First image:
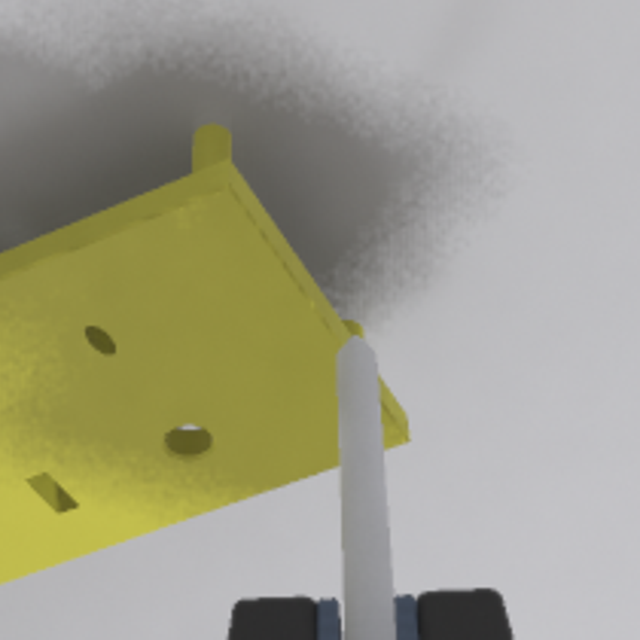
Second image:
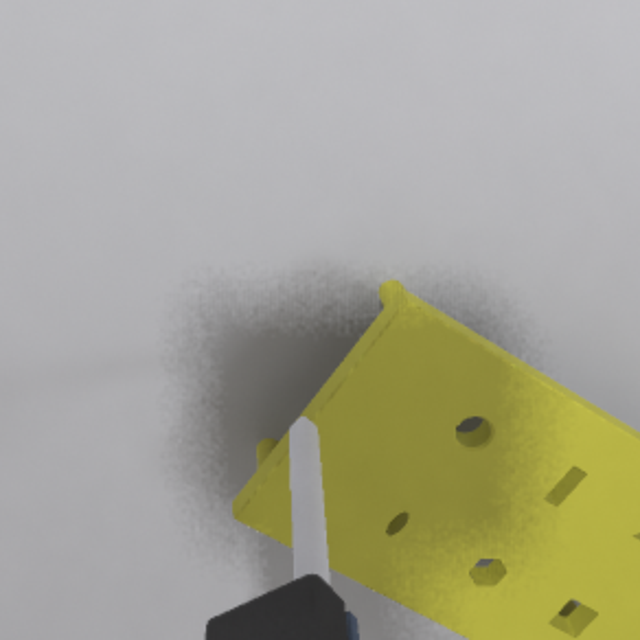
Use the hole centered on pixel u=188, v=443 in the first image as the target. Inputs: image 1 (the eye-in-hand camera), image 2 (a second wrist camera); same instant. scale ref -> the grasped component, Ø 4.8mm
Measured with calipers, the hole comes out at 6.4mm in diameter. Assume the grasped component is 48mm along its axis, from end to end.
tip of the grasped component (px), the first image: x=355, y=340
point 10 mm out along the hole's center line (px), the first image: x=185, y=514
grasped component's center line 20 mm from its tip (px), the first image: x=362, y=480
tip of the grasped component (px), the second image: x=302, y=419
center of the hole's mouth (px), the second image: x=474, y=433
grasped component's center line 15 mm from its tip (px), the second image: x=306, y=491
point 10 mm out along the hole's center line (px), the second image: x=493, y=473
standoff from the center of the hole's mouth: 0.0038 m
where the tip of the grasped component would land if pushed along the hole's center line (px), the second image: x=300, y=405
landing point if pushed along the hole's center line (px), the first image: x=352, y=315
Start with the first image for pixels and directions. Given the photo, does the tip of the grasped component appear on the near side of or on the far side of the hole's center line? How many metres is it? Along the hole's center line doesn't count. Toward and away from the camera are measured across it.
0.0232 m to the near side
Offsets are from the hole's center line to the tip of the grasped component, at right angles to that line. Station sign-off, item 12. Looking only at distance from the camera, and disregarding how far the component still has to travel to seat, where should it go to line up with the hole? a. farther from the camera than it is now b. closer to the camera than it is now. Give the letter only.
a
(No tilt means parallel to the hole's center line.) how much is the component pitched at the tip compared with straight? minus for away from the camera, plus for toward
-6°
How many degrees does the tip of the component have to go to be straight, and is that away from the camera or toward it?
6°, toward the camera
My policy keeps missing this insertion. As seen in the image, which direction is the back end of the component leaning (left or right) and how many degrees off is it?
Left, 3 degrees
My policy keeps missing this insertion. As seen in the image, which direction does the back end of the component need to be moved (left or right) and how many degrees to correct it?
Right, 3 degrees
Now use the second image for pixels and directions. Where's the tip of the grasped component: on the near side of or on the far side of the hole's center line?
near side
